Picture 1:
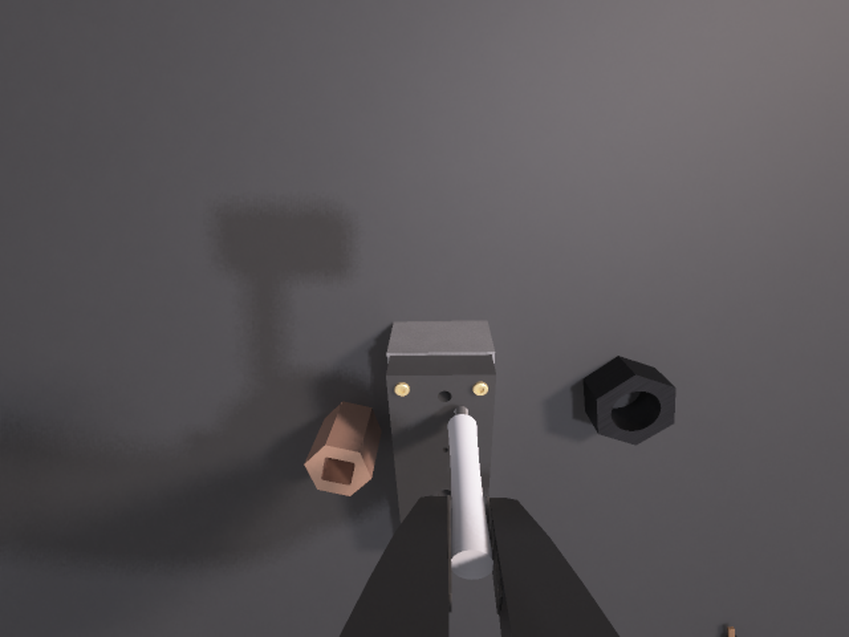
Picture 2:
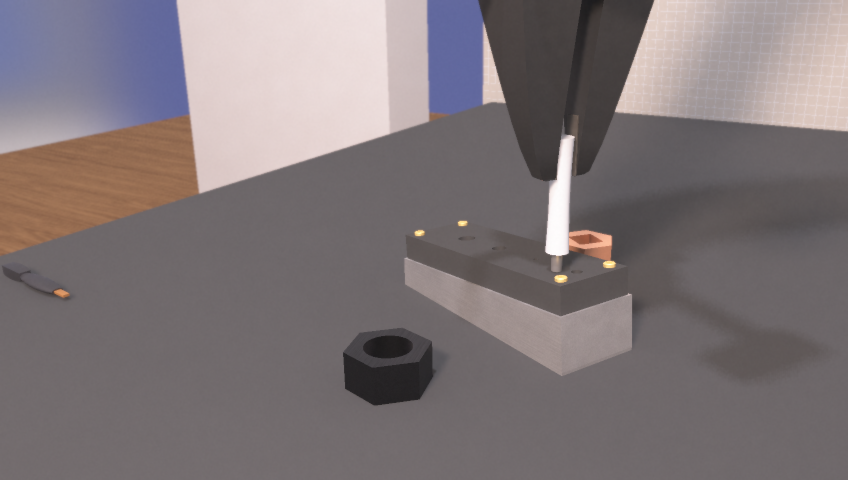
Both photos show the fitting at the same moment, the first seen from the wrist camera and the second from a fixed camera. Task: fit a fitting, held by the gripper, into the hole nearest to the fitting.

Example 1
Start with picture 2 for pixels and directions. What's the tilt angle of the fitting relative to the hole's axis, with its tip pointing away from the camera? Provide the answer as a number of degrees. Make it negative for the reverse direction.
3
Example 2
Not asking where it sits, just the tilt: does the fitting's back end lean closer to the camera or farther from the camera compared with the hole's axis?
Closer
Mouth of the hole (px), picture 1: (444, 396)
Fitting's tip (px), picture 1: (461, 410)
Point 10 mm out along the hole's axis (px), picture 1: (445, 415)
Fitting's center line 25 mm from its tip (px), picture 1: (464, 459)
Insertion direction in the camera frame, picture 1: [0.03, -0.46, 0.89]
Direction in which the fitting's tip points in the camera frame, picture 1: [0.05, -0.39, 0.92]
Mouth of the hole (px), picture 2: (576, 271)
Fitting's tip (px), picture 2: (556, 270)
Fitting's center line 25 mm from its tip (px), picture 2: (558, 214)
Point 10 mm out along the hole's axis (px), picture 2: (576, 249)
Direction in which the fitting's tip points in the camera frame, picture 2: [0.01, 0.95, 0.32]
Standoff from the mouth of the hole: 0.6 mm
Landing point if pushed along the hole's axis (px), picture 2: (556, 271)
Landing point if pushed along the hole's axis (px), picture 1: (461, 409)
